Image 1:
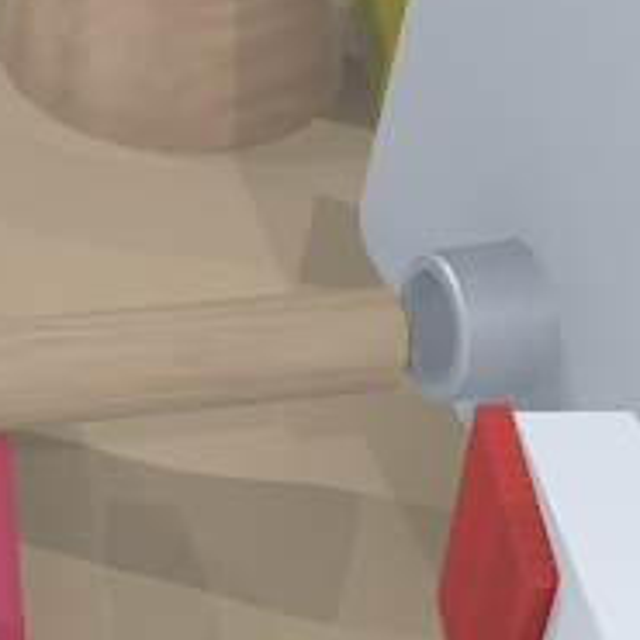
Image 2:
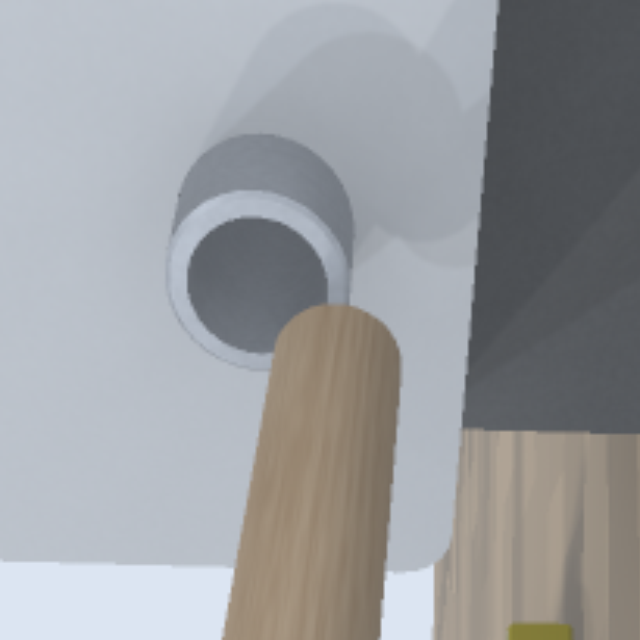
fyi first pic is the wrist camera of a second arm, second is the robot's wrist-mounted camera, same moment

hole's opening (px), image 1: [429, 328]
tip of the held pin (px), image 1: [390, 337]
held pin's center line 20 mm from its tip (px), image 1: [200, 355]
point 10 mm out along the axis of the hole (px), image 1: [331, 342]
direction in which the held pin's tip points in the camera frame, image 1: [0.96, -0.12, 0.23]
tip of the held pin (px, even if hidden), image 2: [338, 360]
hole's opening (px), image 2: [257, 288]
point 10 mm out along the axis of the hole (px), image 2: [248, 361]
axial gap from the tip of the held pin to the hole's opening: 0 mm
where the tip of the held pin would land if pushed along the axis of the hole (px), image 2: [338, 358]
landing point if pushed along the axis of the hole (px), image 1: [394, 336]
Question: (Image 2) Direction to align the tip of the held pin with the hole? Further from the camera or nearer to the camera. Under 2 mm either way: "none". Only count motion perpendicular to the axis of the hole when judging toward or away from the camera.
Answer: nearer
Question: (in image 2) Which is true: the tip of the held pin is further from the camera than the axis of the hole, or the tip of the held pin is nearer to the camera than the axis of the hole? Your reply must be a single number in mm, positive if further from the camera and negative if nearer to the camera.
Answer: +5
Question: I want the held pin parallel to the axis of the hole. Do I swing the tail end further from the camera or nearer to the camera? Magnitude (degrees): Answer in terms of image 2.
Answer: 1° nearer
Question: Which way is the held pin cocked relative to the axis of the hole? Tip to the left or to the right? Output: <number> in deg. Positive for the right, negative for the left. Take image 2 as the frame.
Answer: +2
